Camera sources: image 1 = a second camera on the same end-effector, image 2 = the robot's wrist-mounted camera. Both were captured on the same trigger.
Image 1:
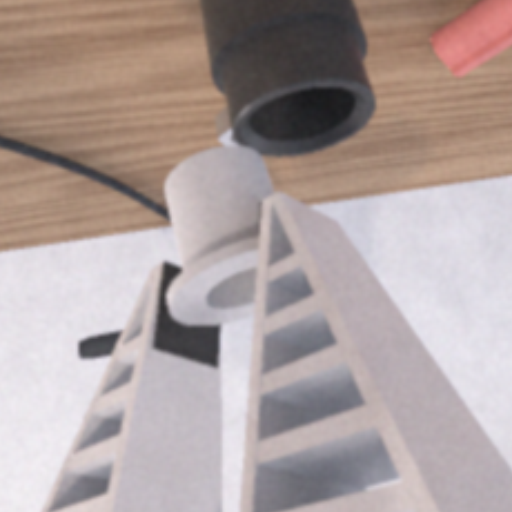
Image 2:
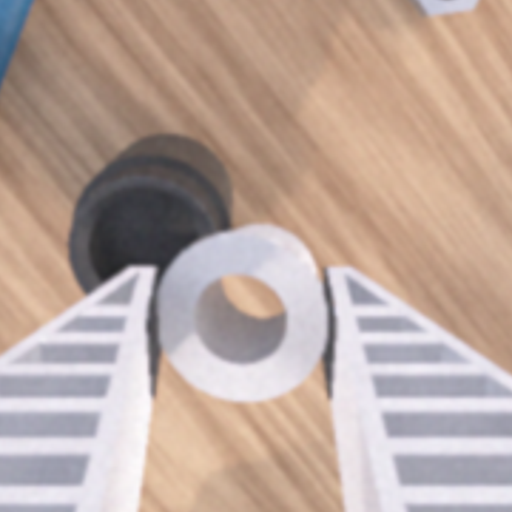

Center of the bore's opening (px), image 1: [305, 122]
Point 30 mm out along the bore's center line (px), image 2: [117, 307]
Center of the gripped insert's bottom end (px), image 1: [215, 177]
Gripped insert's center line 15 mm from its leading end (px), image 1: [236, 249]
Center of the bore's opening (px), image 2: [143, 252]
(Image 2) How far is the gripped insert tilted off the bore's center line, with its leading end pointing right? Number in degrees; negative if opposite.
10
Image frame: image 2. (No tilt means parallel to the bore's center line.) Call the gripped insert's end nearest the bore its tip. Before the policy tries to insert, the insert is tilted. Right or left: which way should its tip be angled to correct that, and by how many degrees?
Left, 10 degrees
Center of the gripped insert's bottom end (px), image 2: [261, 278]
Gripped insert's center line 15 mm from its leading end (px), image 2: [247, 305]
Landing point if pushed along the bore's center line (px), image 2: [261, 275]
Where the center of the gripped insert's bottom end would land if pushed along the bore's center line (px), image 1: [214, 168]
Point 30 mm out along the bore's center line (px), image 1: [348, 294]
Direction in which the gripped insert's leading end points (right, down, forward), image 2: [0.17, -0.24, 0.96]
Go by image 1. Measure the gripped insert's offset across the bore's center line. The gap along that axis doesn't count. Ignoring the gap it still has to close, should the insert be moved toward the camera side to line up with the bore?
Yes
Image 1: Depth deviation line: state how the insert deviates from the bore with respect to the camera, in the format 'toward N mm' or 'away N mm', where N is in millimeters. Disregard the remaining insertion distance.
away 10.5 mm
